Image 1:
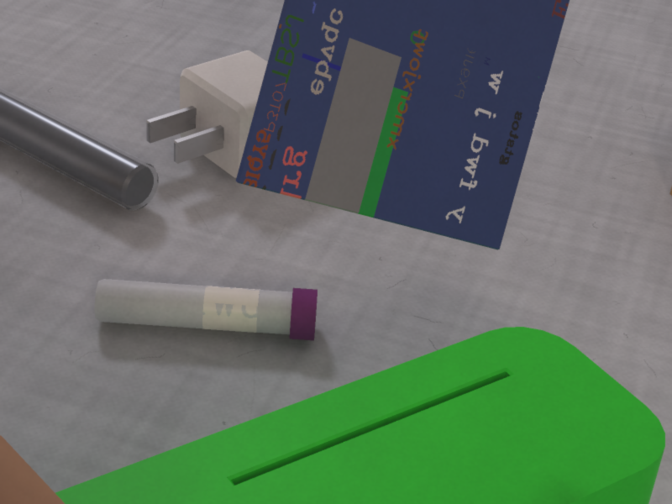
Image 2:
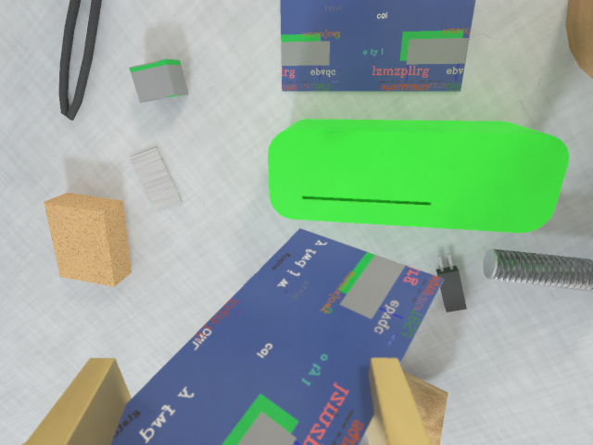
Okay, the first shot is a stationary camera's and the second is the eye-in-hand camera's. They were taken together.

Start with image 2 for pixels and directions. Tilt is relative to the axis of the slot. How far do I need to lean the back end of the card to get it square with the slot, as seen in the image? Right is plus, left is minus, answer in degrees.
28.2°
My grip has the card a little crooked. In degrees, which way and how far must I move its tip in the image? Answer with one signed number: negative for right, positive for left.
28.2°
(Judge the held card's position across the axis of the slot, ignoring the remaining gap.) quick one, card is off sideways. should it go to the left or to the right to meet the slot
to the right
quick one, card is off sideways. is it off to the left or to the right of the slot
to the left
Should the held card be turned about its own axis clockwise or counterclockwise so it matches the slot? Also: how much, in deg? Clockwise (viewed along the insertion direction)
clockwise, 1.5°
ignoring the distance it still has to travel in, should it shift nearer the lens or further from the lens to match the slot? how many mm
nearer the lens, 6 mm
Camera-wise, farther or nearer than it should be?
Farther
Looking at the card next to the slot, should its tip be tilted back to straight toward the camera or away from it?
Its tip should be tilted back away from the camera.
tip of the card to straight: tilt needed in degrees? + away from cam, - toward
+17.9°
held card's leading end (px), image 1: [378, 219]
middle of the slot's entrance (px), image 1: [379, 422]
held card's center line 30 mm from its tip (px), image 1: [432, 24]
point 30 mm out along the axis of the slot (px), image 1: [396, 272]
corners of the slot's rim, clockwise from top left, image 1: [236, 475], [501, 371], [506, 375], [240, 481]
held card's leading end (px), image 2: [363, 250]
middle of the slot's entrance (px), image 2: [364, 201]
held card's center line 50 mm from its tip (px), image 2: [273, 368]
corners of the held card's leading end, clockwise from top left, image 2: [303, 228], [439, 276], [439, 278], [303, 230]
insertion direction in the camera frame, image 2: [0.17, -0.38, 0.91]
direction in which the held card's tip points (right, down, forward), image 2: [0.59, -0.58, 0.57]
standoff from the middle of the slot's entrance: 36 mm
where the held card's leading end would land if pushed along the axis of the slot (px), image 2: [363, 213]
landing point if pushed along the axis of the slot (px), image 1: [359, 401]
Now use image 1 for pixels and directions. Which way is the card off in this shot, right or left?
It's off to the left.
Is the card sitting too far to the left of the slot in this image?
Yes
